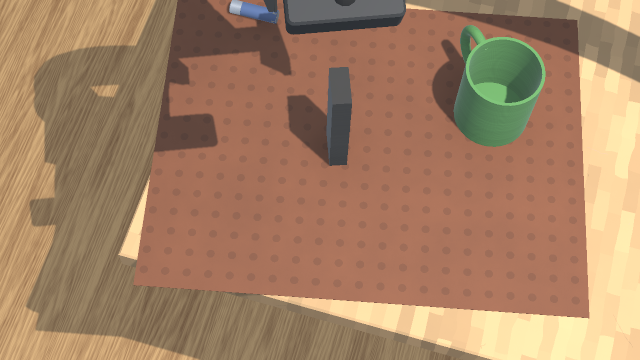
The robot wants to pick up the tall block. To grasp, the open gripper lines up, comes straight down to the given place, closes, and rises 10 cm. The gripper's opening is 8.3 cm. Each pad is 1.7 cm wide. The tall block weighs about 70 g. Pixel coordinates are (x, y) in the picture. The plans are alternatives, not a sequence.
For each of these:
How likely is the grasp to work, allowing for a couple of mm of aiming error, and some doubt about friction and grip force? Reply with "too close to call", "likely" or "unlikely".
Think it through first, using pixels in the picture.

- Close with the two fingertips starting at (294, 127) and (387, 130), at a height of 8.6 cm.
Way in: clear.
The fingers overlap it by 3.8 cm from their tips.
Width at the pads: 1.7 cm
Once gripped, the pads press on it head-on.
Weight: about 70 g
Center of mass: (338, 118), 1.8 cm horizontally from the middle of where it's gripped
The pads can hold that.
Answer: likely

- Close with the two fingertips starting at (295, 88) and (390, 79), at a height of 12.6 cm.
Way in: clear.
Between the pads: nothing. They close 0.2 cm short of it.
Answer: unlikely
